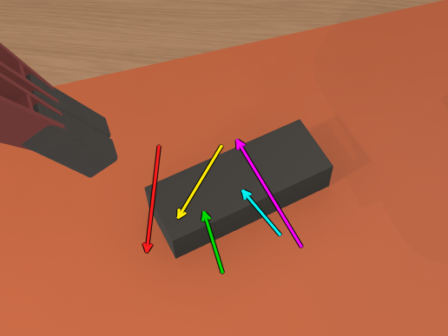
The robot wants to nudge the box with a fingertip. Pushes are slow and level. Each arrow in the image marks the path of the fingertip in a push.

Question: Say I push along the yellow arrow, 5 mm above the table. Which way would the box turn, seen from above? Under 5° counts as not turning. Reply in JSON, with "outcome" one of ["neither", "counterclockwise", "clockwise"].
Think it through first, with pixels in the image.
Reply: The push goes from (221, 146) to (178, 217).
In the image, it goes mostly down.
The center of mass is at (239, 186). Projected to the push's height, it's at (239, 192).
The push's line passes left of the center of mass.
Pushing down, left of the center of mass, turns it counterclockwise.
Answer: {"outcome": "counterclockwise"}
